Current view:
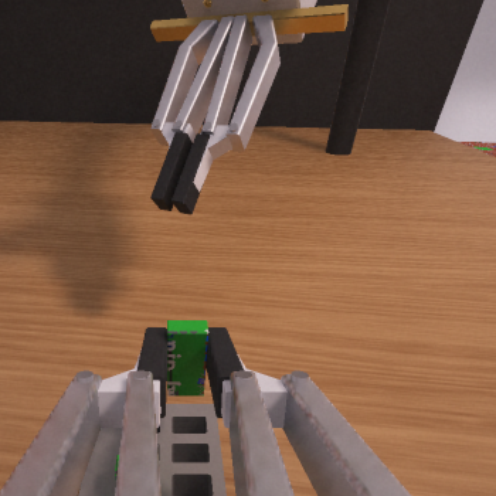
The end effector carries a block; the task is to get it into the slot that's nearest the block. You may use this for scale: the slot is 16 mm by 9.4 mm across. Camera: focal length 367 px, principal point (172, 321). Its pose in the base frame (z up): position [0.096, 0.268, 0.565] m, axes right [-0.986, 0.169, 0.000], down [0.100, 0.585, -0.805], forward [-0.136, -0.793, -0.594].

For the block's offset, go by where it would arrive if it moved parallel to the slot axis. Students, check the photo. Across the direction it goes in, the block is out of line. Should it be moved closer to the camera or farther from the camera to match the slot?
Farther
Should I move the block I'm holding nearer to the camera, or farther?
I should move it farther.
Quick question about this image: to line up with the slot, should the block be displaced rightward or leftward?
It should be displaced rightward.
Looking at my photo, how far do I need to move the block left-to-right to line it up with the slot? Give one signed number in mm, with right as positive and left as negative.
+2.1 mm
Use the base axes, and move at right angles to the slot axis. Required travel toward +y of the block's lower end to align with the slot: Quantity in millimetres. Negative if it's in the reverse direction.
-2.5
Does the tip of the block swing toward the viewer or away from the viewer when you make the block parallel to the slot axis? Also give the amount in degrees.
Away, 1°
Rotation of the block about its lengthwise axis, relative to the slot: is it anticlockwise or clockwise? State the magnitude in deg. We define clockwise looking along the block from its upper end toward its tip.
0°
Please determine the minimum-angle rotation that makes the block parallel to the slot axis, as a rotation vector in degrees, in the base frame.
[0, 0, 0]
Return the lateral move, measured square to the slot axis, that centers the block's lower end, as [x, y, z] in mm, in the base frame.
[-2.7, -2.5, 0.0]
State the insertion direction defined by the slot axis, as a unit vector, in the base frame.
[0.00, 0.00, -1.00]
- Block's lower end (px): (185, 389)
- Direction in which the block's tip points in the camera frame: [0.00, 0.81, 0.59]
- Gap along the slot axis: 26.1 mm
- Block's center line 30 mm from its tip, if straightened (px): (187, 330)
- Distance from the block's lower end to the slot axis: 3.7 mm
